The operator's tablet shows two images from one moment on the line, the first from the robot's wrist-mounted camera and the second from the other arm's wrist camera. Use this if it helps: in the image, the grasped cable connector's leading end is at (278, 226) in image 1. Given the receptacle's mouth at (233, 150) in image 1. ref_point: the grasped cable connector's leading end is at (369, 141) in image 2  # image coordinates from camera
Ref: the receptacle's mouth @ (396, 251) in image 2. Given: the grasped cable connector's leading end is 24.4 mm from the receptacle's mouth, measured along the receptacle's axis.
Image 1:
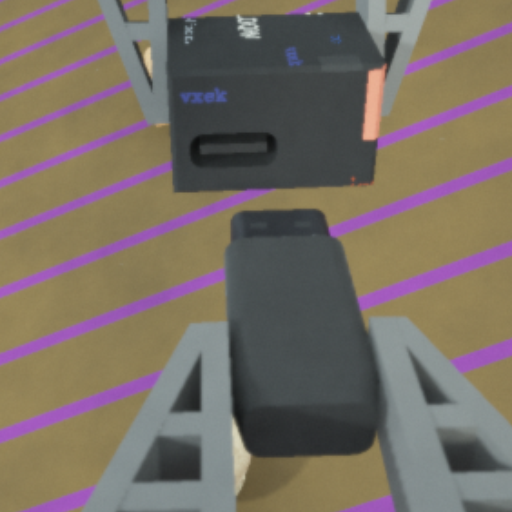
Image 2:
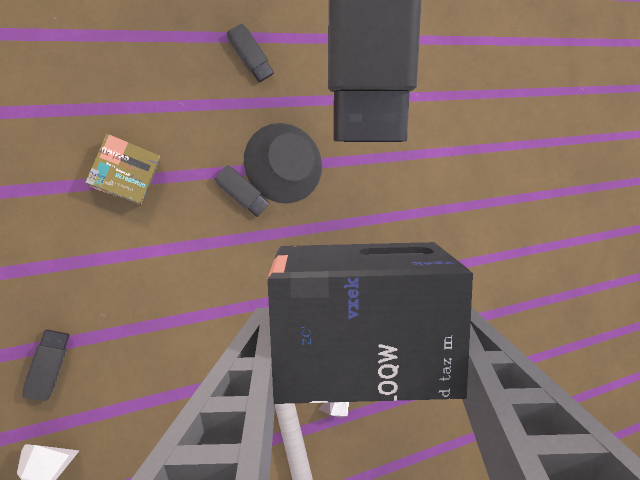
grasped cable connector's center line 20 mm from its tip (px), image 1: (289, 299)
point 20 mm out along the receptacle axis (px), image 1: (240, 208)
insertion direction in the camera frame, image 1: [-0.04, -0.56, 0.83]
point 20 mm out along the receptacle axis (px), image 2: (397, 161)
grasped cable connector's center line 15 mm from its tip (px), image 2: (372, 67)
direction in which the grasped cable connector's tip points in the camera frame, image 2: [0.00, 0.97, 0.26]
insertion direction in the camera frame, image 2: [0.02, 0.98, 0.21]
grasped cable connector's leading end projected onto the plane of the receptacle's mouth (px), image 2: (369, 250)
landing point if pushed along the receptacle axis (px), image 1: (264, 153)
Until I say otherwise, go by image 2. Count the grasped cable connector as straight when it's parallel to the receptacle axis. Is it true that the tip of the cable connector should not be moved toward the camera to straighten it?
No
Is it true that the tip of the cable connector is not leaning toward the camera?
Yes
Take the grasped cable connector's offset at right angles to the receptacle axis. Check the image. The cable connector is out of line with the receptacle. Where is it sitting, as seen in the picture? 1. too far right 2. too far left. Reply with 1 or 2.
2
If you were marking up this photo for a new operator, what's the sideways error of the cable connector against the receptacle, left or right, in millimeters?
Left, 5.9 mm
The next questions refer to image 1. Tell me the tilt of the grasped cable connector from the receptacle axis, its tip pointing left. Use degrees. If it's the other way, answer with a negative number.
-1
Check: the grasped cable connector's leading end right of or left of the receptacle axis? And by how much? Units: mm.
5.7 mm right
